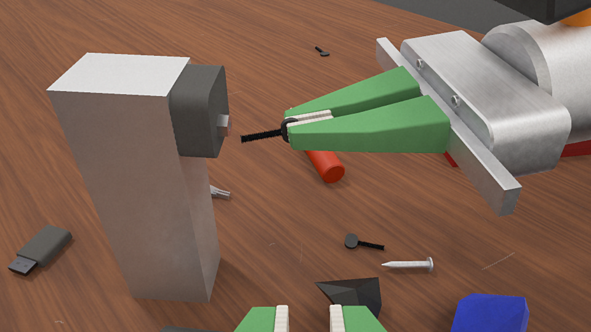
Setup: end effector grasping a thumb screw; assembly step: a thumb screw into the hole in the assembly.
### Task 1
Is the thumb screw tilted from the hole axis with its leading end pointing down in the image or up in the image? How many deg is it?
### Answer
Down, 13.4 degrees
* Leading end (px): [241, 139]
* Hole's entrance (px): [229, 125]
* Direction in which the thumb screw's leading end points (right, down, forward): [-0.98, 0.18, -0.07]
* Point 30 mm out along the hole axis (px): [300, 129]
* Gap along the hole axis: 5 mm
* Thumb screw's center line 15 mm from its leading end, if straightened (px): [275, 141]
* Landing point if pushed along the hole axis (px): [229, 138]
